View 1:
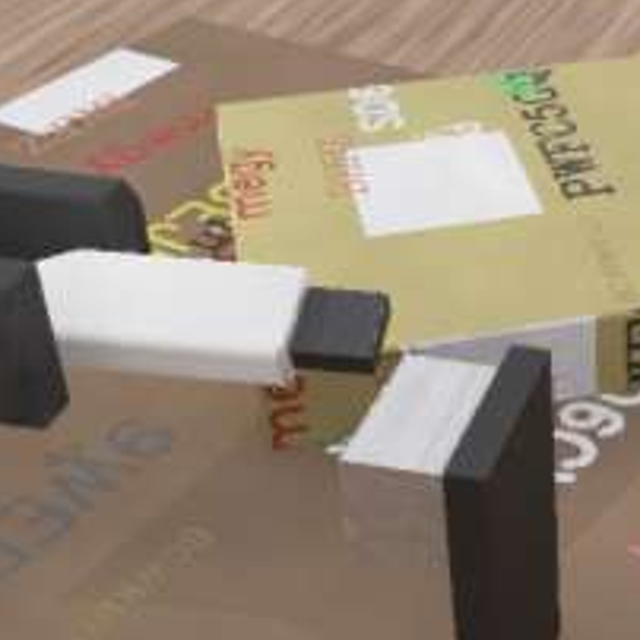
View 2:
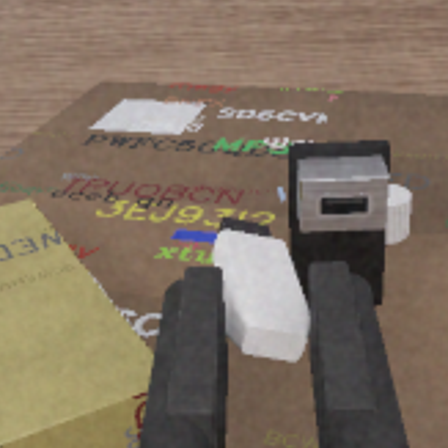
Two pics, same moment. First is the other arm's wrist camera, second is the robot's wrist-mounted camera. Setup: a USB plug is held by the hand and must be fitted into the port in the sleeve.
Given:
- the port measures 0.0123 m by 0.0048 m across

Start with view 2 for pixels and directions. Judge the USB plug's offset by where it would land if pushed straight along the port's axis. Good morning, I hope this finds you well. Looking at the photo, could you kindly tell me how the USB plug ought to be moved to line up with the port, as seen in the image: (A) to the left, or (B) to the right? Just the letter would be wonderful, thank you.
B

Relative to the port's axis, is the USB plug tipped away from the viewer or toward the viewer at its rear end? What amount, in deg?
1 degree toward

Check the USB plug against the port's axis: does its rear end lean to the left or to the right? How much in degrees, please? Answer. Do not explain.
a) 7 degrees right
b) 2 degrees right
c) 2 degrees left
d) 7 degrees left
a

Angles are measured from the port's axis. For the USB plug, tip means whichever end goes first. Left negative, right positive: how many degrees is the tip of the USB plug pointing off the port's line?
-7°

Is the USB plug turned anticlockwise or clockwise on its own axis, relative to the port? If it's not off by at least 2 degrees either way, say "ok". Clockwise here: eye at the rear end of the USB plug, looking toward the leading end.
clockwise

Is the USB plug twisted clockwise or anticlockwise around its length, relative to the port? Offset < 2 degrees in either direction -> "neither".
clockwise

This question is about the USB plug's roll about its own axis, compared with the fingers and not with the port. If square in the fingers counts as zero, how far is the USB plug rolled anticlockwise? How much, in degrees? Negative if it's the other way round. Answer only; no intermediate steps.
-18
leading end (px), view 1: (381, 333)
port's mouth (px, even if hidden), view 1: (377, 451)
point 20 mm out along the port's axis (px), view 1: (233, 429)
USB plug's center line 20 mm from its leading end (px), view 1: (245, 322)
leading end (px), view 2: (243, 228)
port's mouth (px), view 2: (344, 205)
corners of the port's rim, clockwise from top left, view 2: (320, 198), (368, 196), (367, 213), (320, 214)
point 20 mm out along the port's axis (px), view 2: (352, 242)
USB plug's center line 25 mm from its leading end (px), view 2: (255, 276)
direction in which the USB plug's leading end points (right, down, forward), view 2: [-0.10, -0.49, 0.87]
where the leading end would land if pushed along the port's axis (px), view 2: (243, 211)
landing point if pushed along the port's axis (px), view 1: (445, 342)

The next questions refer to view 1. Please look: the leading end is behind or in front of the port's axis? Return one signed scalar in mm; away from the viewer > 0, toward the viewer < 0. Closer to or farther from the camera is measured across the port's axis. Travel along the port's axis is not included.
20.9

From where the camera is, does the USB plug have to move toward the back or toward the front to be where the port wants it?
front

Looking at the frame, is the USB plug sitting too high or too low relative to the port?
Too high
